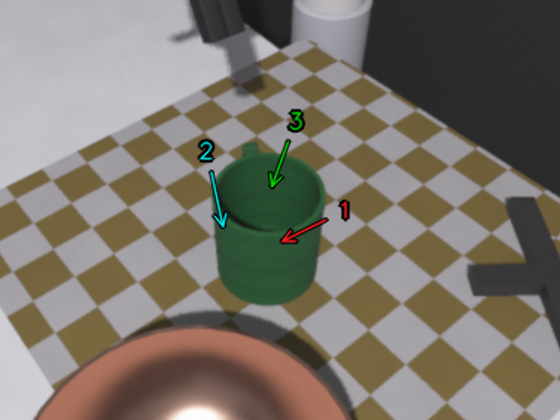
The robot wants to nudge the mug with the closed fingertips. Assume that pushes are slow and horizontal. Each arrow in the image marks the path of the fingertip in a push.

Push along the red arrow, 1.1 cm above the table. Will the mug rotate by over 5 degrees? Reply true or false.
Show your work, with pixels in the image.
The push goes from (326, 219) to (282, 241).
In the image, it goes mostly left.
The center of mass is at (265, 229). Projected to the push's height, it's at (265, 249).
The push's line passes through the center of mass.
Pushing left, through the center of mass, slides it with almost no turn.
Answer: false
